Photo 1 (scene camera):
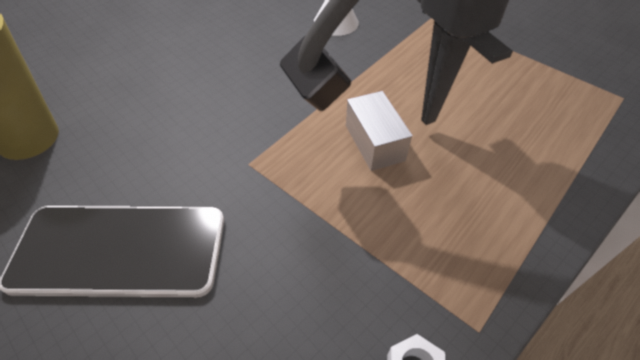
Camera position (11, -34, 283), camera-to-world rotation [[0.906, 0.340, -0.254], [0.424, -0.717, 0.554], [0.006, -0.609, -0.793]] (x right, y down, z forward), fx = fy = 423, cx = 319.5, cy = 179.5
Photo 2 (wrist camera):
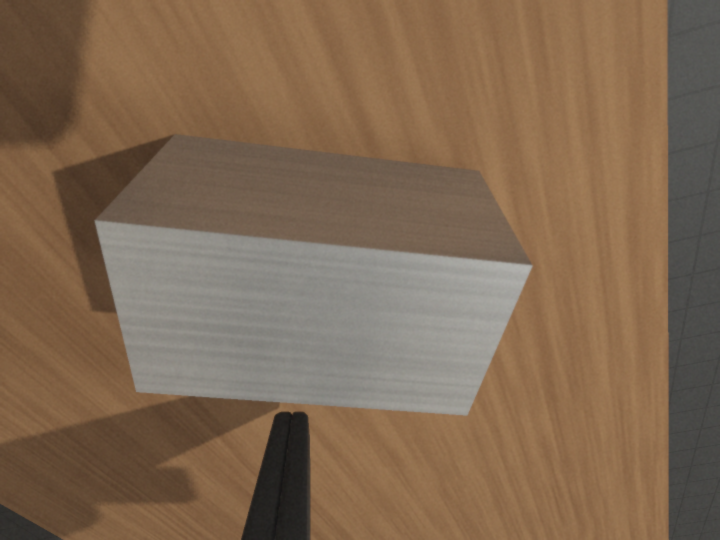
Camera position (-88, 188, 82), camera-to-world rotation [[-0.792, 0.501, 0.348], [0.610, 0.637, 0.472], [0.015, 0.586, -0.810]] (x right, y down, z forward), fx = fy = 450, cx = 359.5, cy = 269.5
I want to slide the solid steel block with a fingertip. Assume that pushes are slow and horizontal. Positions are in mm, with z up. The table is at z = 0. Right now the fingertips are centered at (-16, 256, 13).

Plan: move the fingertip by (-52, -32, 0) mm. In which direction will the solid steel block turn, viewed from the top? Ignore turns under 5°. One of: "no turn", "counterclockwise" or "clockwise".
counterclockwise
